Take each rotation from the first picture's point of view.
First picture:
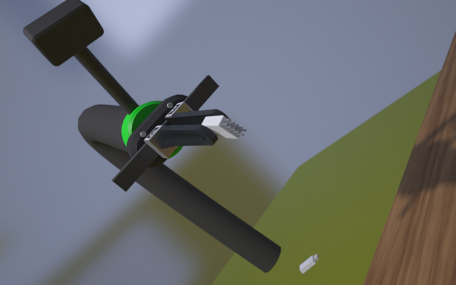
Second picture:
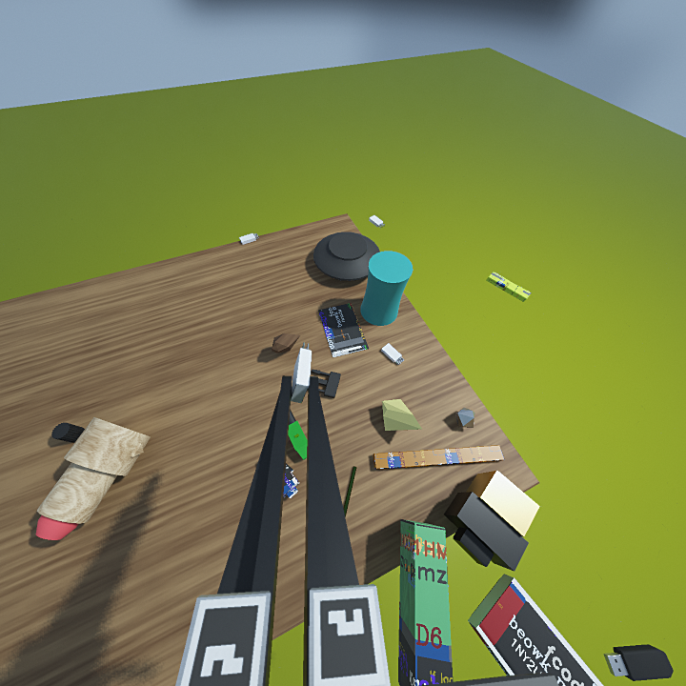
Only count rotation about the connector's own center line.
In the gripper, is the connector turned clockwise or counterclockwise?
Counterclockwise
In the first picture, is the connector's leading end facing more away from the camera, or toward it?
Toward
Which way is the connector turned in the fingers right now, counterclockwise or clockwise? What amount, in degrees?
12.6° counterclockwise
